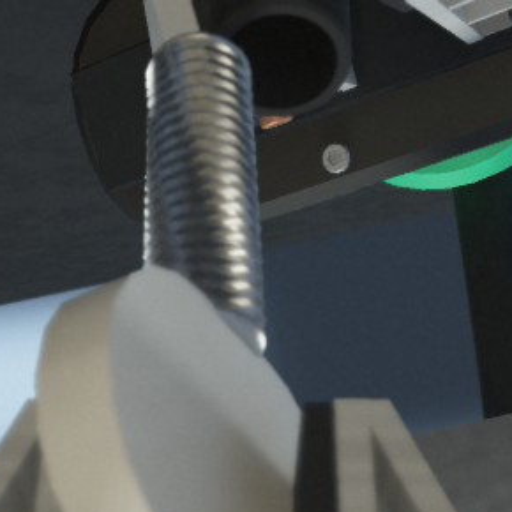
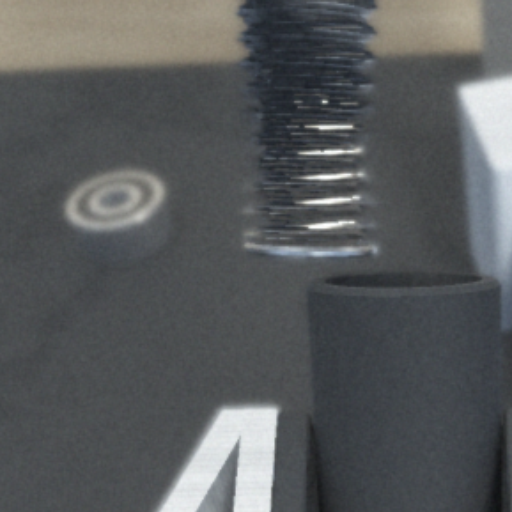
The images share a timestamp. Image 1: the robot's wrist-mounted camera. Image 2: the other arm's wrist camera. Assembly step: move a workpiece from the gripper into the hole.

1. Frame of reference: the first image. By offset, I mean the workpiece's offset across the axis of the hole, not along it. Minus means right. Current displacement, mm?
7.6 mm
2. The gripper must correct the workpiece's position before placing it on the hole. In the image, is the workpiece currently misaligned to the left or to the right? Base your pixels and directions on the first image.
To the left
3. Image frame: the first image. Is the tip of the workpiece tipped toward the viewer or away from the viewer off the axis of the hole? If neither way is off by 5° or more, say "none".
none
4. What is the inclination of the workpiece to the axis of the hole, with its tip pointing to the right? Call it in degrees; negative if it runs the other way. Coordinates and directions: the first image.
-2
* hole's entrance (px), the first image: (279, 64)
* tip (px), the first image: (199, 74)
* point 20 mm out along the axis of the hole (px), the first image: (282, 228)
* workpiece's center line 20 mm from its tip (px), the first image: (202, 238)
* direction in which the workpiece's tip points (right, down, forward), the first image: [-0.03, -0.89, 0.45]
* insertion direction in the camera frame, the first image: [0.01, -0.90, 0.44]
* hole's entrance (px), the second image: (404, 279)
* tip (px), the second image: (311, 254)
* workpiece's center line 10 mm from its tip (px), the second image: (308, 105)
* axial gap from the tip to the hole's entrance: 1.6 mm
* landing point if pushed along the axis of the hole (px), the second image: (312, 276)
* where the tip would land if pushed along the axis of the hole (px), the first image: (199, 62)
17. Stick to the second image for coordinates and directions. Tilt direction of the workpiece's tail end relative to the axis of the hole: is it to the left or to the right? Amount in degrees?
2° right
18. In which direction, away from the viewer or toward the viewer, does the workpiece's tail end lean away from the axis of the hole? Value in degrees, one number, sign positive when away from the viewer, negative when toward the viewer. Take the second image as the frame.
0
